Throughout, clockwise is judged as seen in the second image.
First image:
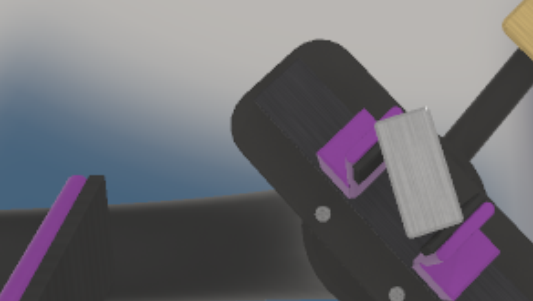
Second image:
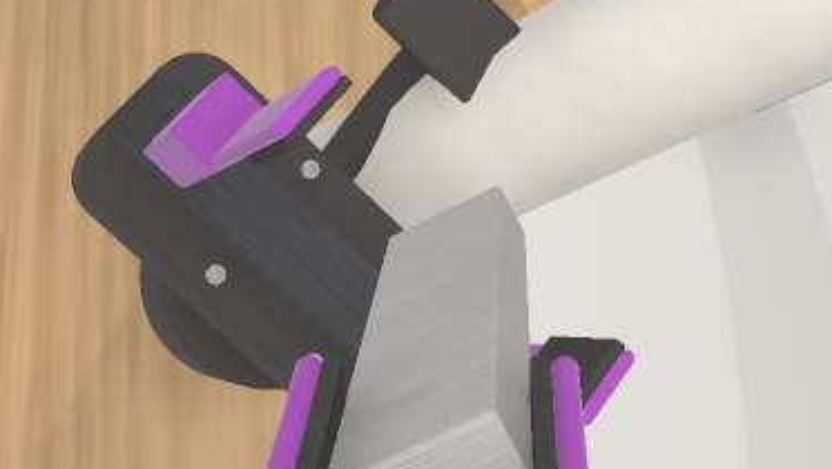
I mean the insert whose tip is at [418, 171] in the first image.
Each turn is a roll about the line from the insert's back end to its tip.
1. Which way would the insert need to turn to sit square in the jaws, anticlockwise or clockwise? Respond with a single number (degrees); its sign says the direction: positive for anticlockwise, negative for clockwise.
-27
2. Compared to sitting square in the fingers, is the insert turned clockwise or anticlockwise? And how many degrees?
anticlockwise, 27°
